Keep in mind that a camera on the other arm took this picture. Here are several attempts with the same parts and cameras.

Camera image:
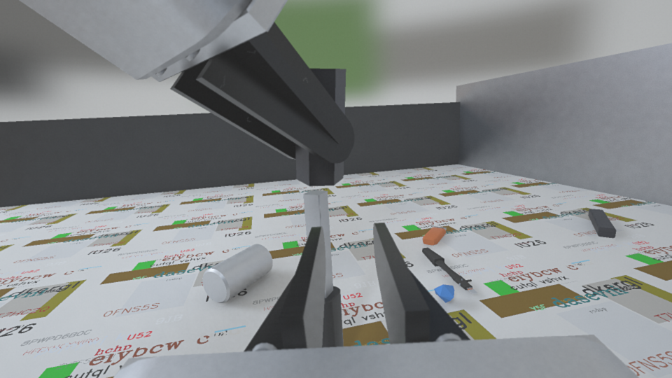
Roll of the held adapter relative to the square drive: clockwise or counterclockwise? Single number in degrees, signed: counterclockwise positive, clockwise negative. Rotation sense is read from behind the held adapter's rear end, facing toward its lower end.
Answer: 3
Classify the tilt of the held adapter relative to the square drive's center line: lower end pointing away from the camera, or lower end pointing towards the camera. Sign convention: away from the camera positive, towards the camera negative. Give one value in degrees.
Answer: 9
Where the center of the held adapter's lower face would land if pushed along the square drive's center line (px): x=321, y=196

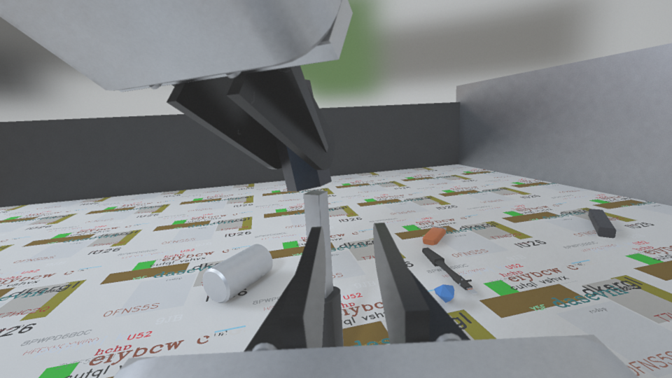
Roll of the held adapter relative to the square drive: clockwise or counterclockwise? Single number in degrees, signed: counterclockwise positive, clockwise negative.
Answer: -1
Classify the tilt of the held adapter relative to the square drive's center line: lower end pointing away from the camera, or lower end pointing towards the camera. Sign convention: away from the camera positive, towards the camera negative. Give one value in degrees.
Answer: -5
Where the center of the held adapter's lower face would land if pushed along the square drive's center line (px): x=310, y=194

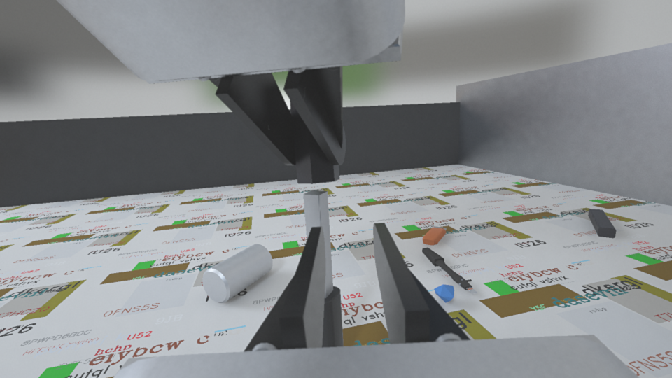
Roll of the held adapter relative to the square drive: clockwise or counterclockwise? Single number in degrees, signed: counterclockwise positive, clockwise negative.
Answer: 13
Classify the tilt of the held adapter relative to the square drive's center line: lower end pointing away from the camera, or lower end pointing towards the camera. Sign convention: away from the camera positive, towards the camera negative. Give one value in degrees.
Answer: -6
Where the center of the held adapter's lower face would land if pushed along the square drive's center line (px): x=319, y=190
